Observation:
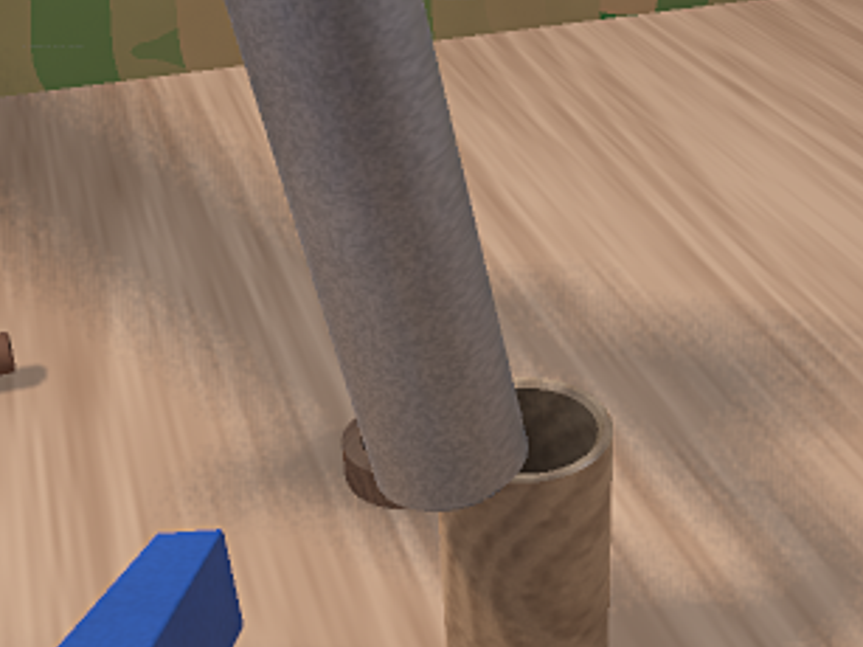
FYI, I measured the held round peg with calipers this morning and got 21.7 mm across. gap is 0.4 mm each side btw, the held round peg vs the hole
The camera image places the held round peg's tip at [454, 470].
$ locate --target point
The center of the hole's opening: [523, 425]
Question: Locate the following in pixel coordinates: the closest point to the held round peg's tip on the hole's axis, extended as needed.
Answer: [522, 415]

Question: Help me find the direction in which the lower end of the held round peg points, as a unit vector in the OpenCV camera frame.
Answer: [0.17, 0.84, 0.52]

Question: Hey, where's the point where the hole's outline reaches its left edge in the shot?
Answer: [447, 428]

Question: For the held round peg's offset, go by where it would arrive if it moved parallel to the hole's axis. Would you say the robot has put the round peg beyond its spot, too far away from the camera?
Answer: No

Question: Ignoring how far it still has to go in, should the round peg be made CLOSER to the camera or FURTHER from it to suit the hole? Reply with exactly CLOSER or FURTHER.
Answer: FURTHER

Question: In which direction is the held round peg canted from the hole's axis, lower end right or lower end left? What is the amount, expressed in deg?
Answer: 10° right

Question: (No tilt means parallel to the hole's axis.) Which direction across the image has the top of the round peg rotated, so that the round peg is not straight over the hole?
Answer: Left
